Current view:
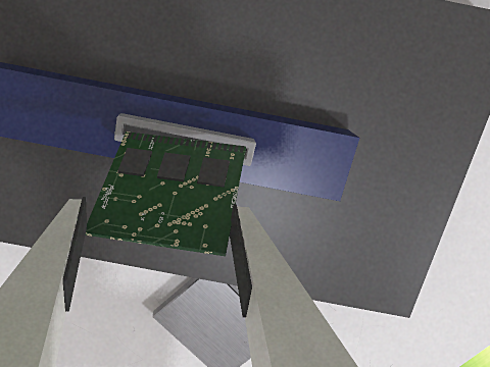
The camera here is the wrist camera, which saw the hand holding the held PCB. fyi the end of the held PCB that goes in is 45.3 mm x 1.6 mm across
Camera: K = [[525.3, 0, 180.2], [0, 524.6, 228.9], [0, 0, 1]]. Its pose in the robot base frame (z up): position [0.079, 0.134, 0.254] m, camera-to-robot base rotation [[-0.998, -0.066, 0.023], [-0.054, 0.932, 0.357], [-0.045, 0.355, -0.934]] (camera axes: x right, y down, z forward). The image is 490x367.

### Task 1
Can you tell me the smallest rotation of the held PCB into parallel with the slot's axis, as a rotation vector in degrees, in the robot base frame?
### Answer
[29, -8, 0]
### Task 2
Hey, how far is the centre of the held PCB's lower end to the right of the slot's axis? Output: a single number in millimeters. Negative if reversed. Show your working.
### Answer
Leading end at [185, 140], slot at [184, 141]
Gap along the axis ≈ 3.6 mm
Pushed straight in, it lands at [185, 138]
Its miss has a component of 0.6 px to the right
Scale that way ≈ 2.65 px/mm
Offset = 0.6 / 2.65 = 0.2 mm
Final answer: +0.2
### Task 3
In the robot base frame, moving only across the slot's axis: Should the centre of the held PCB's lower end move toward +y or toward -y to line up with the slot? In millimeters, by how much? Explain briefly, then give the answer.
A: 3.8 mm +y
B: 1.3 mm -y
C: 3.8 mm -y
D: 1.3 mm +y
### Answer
Move to the right ≈ -0.2 mm, along [-1.00, -0.05, 0.00]
Move toward the bottom of the picture ≈ 1.3 mm, along [-0.05, 1.00, 0.00]
y: -0.2 × -0.05 + 1.3 × 1.0 = 1.3 mm
Final answer: D
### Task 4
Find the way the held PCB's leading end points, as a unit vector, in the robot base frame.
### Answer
[-0.14, -0.49, -0.86]
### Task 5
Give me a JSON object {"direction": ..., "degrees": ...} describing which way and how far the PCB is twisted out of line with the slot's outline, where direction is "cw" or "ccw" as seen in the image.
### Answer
{"direction": "ccw", "degrees": 8}
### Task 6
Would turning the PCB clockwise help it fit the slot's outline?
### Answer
Yes.
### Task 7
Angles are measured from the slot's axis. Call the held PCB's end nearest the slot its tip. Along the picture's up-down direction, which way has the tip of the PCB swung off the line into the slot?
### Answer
Upward
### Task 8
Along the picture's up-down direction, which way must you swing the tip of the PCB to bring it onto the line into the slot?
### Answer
Downward
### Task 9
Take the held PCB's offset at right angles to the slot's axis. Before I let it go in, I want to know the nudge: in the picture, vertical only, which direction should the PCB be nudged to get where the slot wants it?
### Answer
Down
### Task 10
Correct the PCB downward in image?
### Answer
Yes
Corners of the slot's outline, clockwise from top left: [123, 124], [247, 148], [245, 158], [122, 134]
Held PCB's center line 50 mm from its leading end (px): [153, 243]
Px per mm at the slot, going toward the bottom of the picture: 2.6
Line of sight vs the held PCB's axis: 42°
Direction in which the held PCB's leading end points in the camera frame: [0.20, -0.75, 0.63]
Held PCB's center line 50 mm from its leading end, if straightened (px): [178, 174]
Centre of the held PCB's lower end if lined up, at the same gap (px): [184, 143]
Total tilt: 30°
